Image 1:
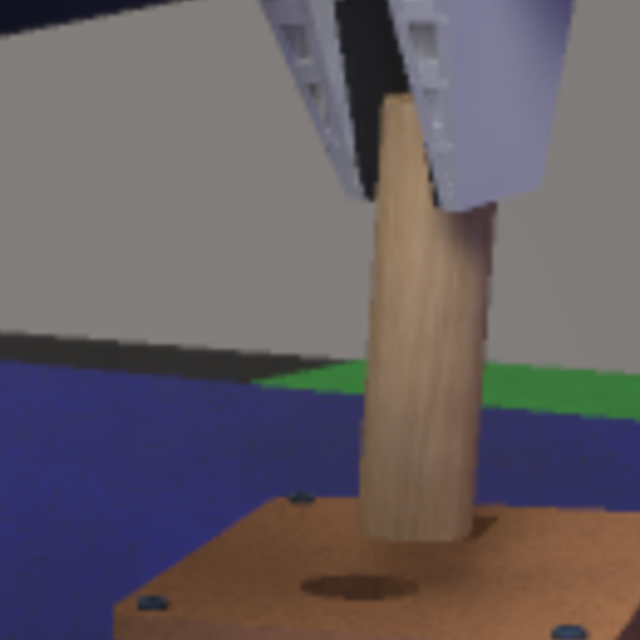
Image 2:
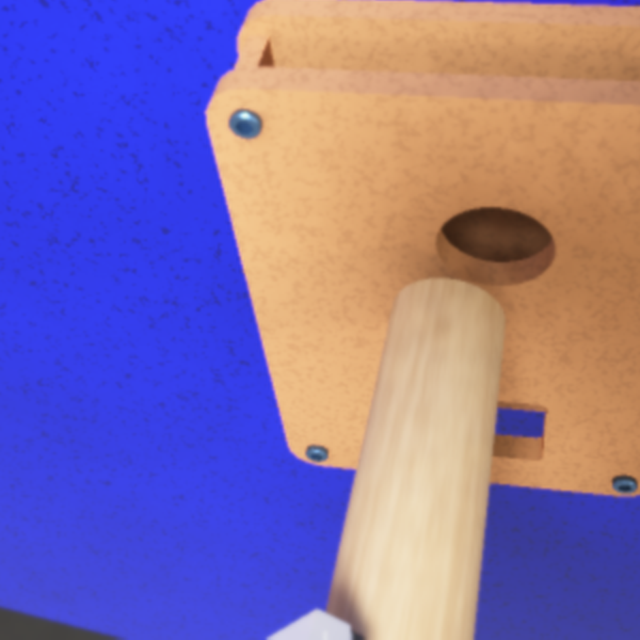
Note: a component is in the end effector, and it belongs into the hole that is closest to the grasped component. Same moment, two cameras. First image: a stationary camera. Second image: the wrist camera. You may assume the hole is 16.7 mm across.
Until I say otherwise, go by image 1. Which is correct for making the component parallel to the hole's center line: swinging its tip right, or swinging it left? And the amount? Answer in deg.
1° right
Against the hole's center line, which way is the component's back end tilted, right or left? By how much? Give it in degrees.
1° right
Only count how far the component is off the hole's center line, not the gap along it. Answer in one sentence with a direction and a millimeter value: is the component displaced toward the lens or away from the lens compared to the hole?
It is displaced 4.7 mm away from the lens.
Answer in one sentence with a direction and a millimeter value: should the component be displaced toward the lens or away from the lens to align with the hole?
It should be displaced 4.7 mm toward the lens.
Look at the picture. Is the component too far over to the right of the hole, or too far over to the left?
right
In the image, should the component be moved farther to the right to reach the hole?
No
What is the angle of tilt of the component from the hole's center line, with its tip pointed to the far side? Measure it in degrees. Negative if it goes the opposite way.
+3
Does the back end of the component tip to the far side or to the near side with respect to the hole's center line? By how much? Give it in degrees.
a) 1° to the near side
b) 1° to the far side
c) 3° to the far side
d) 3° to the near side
d
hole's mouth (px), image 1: (359, 587)
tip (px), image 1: (413, 528)
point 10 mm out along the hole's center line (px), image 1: (361, 518)
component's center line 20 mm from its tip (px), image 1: (422, 391)
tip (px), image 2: (448, 316)
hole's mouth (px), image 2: (495, 248)
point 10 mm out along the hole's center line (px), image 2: (490, 305)
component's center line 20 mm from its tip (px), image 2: (427, 444)
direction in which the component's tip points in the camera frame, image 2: [0.18, -0.64, 0.75]
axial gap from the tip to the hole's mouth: 7.7 mm
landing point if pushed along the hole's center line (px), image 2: (453, 273)
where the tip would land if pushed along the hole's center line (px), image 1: (411, 581)
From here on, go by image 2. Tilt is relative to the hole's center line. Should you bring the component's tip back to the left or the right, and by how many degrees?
The left, 2°
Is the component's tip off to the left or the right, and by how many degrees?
The right, 2°
